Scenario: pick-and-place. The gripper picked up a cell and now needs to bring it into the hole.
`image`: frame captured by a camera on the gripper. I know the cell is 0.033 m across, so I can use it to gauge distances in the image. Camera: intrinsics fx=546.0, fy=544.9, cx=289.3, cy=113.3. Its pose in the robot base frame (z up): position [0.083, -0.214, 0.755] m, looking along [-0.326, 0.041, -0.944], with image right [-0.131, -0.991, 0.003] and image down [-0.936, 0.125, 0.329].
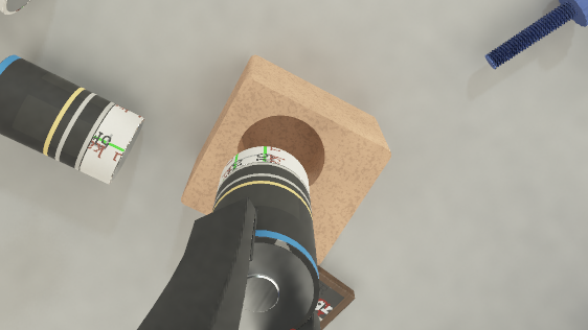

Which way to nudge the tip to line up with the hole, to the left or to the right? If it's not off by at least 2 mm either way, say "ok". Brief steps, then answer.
Tip at [264, 187], hole at [280, 157]
Gap along the axis ≈ 20.3 mm
Pushed straight in, it lands at [266, 164]
Its miss has a component of 14.0 px to the left
Scale that way ≈ 2.48 px/mm
Offset = 14.0 / 2.48 = 5.6 mm
=> Right

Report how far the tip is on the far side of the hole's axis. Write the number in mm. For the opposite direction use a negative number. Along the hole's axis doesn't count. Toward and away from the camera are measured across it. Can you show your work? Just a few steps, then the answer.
Tip at [264, 187], hole at [280, 157]
Gap along the axis ≈ 20.3 mm
Pushed straight in, it lands at [266, 164]
Its miss has a component of 8.2 px further from the camera
Scale that way ≈ 2.27 px/mm
Offset = 8.2 / 2.27 = 3.6 mm
=> 3.6

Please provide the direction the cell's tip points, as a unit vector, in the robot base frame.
[0.00, 0.01, -1.00]

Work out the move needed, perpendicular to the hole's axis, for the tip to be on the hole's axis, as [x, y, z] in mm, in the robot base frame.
[2.4, -6.2, 0.0]

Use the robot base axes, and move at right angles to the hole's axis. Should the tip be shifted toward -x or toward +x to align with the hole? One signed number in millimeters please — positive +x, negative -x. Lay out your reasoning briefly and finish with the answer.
Move to the right ≈ 5.6 mm, along [-0.20, -0.98, 0.00]
Move further from the camera ≈ -3.6 mm, along [-0.98, 0.20, 0.00]
x: 5.6 × -0.2 + -3.6 × -0.98 = 2.4 mm
=> 2.4

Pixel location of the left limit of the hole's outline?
[236, 154]

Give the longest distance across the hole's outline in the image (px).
88 px

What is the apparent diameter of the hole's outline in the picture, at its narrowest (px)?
80 px

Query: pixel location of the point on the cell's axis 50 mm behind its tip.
[259, 267]

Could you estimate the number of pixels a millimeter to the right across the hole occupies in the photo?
2.5

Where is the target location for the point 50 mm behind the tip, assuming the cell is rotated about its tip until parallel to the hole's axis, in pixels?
[256, 268]

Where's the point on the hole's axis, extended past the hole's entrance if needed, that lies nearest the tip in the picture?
[280, 179]
